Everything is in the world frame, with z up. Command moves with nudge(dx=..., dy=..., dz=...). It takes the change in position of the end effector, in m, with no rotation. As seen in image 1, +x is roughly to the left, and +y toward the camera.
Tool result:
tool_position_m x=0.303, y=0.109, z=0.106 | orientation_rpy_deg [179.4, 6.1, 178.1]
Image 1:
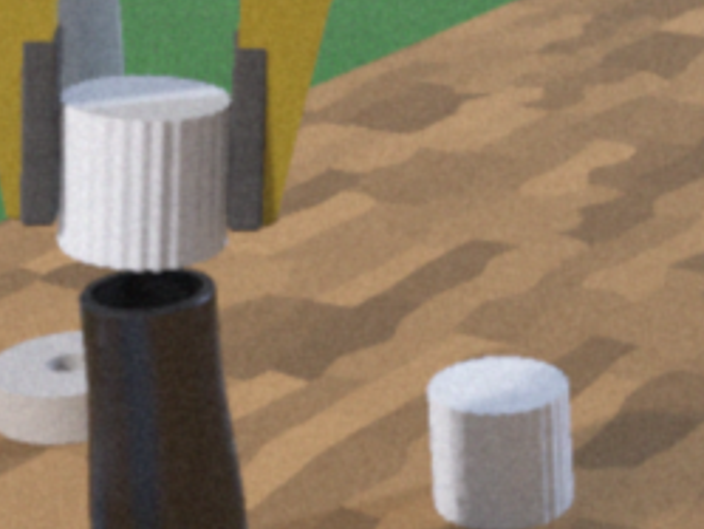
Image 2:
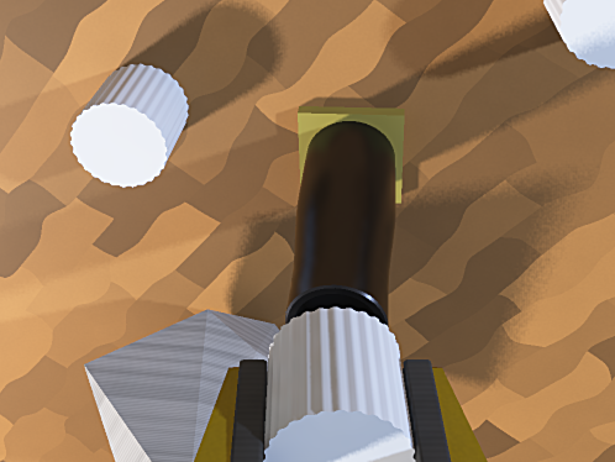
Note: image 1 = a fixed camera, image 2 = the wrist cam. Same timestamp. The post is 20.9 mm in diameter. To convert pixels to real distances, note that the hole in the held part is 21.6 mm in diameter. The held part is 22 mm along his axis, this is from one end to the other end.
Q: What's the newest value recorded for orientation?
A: [179.4, 6.1, 178.1]
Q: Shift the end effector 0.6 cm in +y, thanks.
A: nudge(dx=0.000, dy=0.006, dz=0.000)
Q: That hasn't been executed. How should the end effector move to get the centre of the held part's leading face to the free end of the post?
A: nudge(dx=0.000, dy=0.000, dz=-0.008)
